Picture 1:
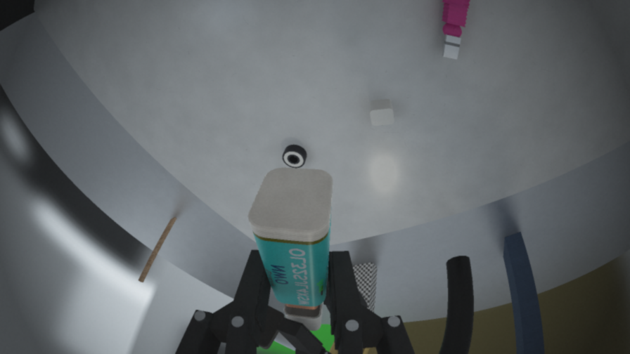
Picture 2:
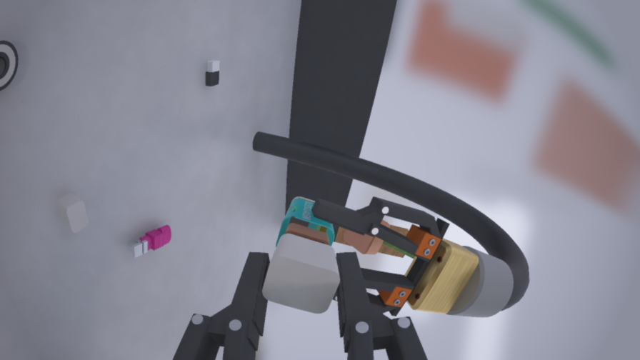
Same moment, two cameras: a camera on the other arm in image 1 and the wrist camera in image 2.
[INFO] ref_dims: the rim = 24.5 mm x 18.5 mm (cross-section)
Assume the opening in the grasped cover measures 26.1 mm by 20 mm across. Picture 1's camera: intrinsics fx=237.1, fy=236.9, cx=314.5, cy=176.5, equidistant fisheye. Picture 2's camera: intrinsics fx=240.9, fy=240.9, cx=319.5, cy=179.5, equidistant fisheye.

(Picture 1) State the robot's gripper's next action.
It's lined up and straight, so slide it straight on.
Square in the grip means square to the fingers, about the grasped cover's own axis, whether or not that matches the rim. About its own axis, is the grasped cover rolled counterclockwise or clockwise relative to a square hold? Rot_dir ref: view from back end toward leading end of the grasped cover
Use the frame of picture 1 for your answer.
clockwise
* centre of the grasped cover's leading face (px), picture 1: (304, 296)
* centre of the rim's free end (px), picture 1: (303, 289)
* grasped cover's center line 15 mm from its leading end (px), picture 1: (305, 305)
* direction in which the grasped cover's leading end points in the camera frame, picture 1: [-0.01, -0.80, -0.60]
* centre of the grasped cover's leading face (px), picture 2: (303, 259)
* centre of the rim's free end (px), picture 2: (303, 251)
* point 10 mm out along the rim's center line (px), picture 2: (302, 259)
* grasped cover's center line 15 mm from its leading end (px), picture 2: (301, 273)
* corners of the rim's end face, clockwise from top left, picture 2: (286, 228), (330, 242), (320, 271), (277, 258)
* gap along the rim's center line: 9.8 mm
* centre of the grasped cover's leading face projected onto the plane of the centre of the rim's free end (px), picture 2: (304, 251)
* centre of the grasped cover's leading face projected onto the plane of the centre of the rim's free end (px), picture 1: (303, 289)
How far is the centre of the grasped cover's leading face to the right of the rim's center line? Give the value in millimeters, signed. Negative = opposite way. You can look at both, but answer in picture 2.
0.4
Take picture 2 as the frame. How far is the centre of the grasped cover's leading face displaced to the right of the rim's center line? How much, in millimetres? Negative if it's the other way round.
0.4
